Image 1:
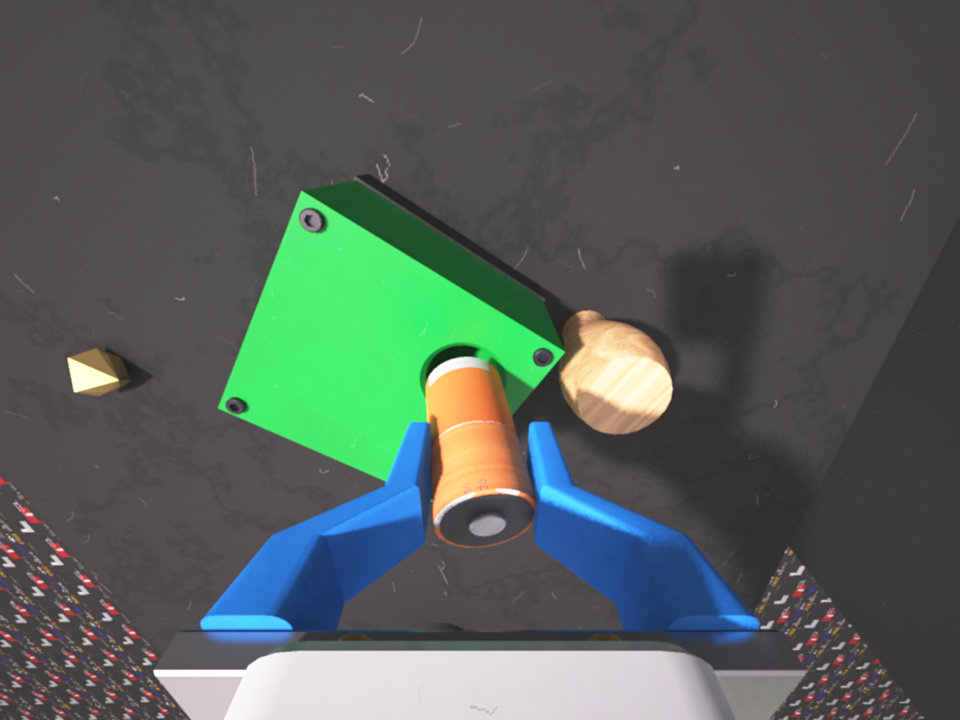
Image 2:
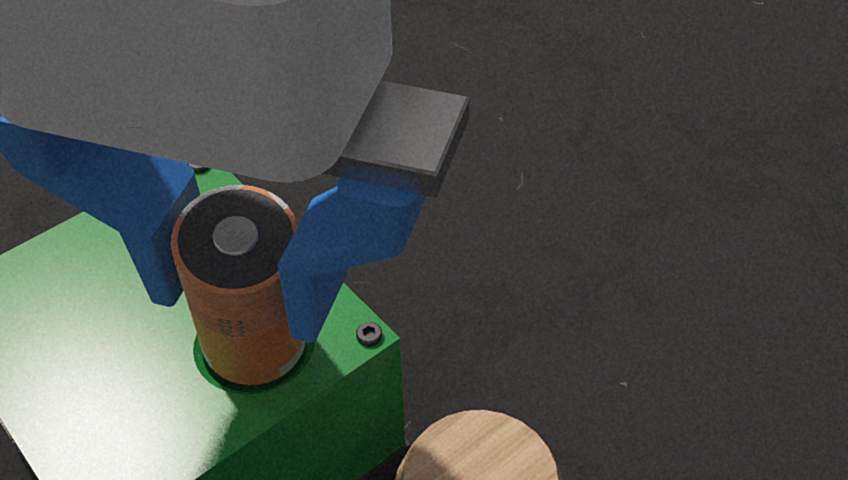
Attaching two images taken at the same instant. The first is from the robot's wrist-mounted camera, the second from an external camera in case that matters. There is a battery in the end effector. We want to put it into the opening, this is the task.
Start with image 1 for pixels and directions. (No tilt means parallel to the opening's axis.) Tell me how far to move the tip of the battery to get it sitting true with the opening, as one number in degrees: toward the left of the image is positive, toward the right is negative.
-9°
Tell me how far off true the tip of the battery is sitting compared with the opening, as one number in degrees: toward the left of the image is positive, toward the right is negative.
9°
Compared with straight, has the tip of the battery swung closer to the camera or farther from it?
closer
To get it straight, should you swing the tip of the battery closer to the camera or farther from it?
farther
